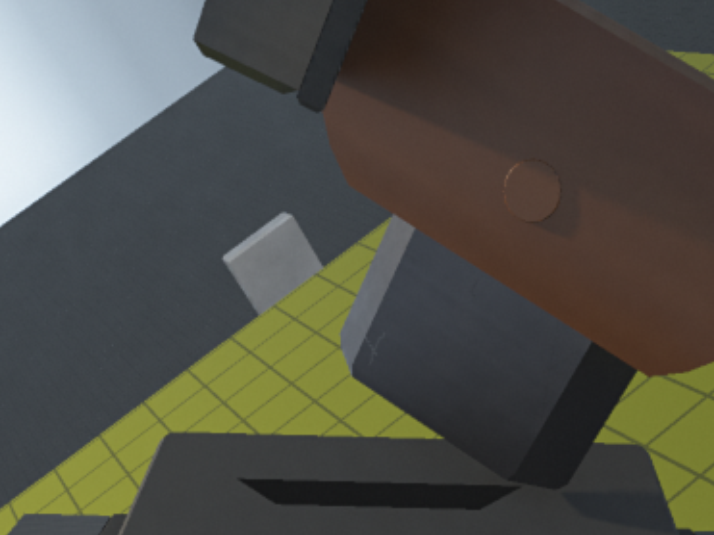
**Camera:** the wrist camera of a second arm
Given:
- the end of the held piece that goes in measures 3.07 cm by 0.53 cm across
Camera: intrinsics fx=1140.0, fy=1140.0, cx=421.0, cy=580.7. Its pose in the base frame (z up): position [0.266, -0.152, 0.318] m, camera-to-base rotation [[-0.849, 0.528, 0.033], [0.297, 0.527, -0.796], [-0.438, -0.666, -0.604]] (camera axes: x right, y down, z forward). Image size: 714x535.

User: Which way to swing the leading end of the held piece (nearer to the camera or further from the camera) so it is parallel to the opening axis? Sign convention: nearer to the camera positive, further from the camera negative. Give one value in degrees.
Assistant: 2
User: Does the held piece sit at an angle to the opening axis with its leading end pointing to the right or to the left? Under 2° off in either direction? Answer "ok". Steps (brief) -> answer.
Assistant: Leading end at (437, 422)
30 mm back along its center line: (572, 163)
If it were straight, that would be at (448, 130)
The difference has a component of 125.5 px to the right
At about 10.59 px/mm, that's 125.5 / 10.59 = 11.9 mm
Its rear end leans asin(11.9 / 30) = 23° that way, so its leading end points to the left
Final answer: left
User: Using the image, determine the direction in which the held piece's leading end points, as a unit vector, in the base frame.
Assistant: [0.77, -0.14, -0.62]
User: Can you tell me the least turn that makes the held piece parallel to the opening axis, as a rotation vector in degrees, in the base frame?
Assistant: [7, 22, 4]
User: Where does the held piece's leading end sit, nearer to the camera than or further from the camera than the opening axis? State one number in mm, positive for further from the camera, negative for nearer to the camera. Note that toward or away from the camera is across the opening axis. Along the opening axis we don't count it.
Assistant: 5.8
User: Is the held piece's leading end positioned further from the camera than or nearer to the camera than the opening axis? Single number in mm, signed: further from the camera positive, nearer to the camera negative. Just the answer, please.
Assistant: 5.8
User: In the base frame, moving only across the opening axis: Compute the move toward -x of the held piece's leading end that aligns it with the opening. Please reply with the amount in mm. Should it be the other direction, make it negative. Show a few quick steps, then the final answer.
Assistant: Move to the right ≈ -6.0 mm, along [-0.83, 0.30, -0.46]
Move further from the camera ≈ -5.8 mm, along [-0.26, -0.95, -0.14]
x: -6.0 × -0.83 + -5.8 × -0.26 = 6.5 mm
Final answer: -6.5
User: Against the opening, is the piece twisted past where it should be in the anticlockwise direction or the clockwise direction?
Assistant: clockwise
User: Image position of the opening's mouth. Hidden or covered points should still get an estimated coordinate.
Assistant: (379, 494)
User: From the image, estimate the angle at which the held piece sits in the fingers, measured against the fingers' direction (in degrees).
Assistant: 0
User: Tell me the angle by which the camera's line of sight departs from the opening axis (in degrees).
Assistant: 61
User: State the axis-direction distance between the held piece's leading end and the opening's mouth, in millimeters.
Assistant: 5.9
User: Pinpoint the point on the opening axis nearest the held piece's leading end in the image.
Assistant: (379, 444)
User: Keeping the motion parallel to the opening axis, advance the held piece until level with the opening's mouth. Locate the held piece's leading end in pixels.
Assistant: (435, 470)
